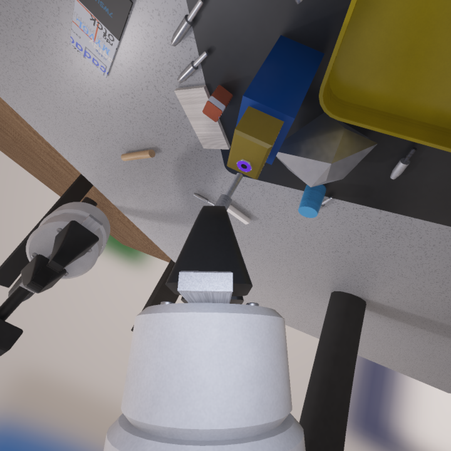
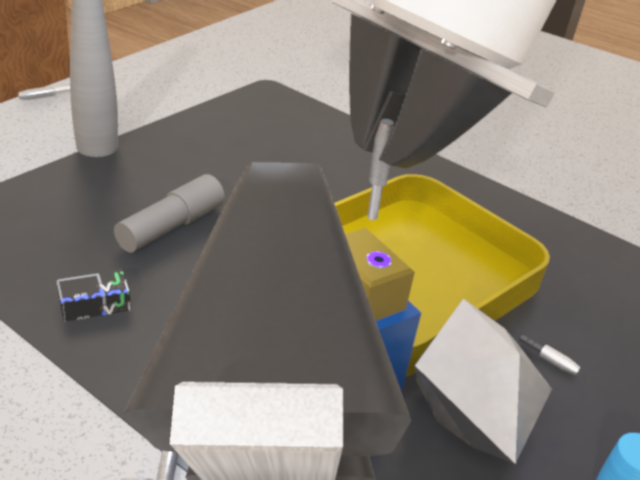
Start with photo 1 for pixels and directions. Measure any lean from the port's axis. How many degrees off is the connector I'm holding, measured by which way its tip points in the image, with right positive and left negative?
2°

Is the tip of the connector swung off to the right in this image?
Yes.

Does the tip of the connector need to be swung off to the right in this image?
No.

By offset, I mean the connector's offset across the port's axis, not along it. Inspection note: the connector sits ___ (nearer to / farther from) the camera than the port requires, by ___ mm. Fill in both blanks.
Nearer to, 10 mm

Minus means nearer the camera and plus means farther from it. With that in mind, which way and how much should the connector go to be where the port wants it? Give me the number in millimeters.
+10 mm

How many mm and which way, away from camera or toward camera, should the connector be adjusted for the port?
10 mm away from the camera.
